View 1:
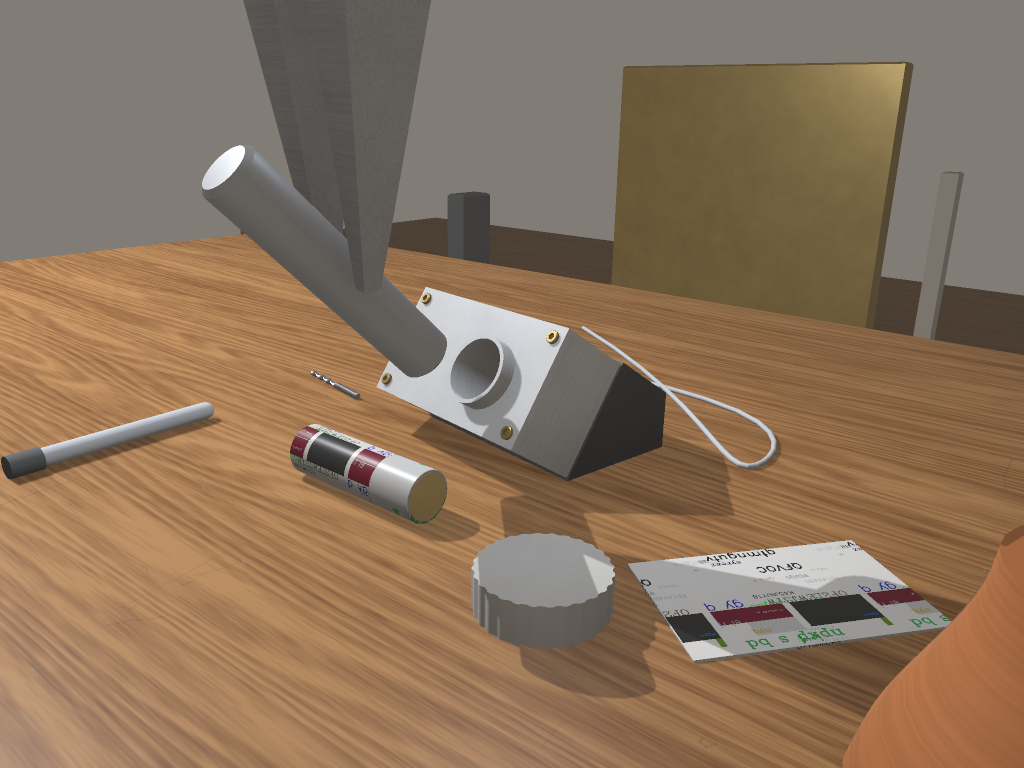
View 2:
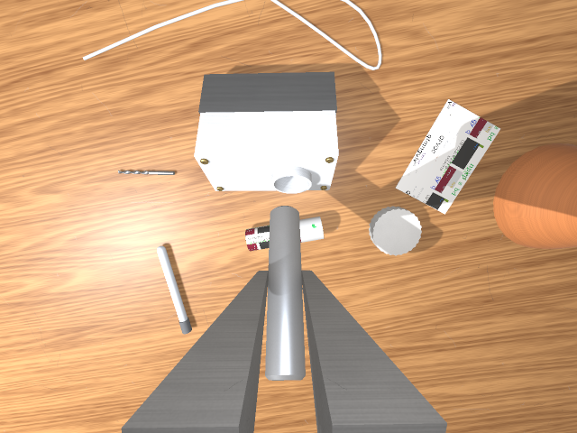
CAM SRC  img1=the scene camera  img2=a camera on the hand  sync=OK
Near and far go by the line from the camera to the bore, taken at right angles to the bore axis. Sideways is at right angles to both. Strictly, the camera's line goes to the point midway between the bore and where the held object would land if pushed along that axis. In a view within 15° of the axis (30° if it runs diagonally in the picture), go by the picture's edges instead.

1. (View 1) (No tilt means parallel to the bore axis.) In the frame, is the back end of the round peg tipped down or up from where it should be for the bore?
up
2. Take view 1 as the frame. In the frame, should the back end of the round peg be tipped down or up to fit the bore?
down
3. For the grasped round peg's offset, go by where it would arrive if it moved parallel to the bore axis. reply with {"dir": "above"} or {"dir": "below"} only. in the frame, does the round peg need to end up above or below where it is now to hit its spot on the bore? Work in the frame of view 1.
{"dir": "above"}
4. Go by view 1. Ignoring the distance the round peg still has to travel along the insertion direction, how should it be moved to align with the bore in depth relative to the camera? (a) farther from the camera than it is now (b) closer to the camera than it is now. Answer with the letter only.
b
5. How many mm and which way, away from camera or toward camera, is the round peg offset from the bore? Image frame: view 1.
4.9 mm away from the camera.
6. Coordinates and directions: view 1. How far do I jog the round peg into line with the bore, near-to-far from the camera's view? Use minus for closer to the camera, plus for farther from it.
-4.9 mm
